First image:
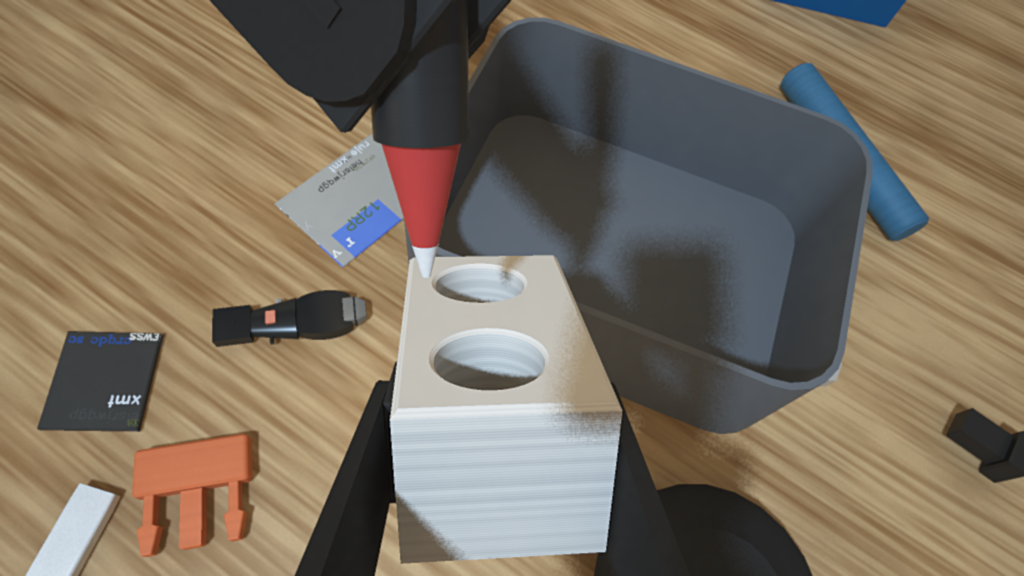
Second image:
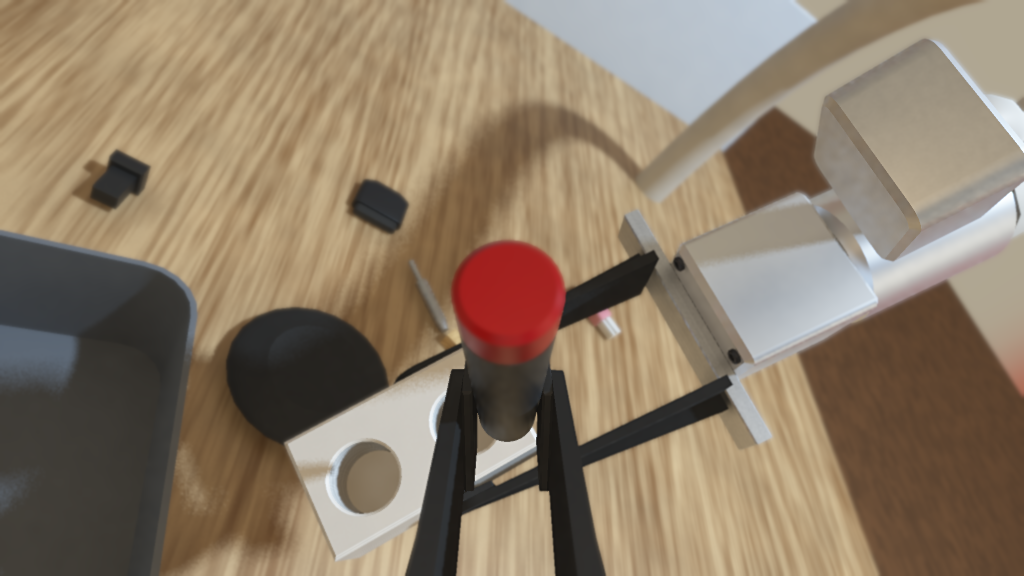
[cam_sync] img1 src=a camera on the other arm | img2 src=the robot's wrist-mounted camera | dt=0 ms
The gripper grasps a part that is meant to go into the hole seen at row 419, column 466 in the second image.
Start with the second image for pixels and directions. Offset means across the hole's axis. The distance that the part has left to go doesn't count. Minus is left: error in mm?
12 mm
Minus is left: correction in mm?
-12 mm
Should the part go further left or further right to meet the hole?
left
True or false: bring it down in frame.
False
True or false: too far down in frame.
True
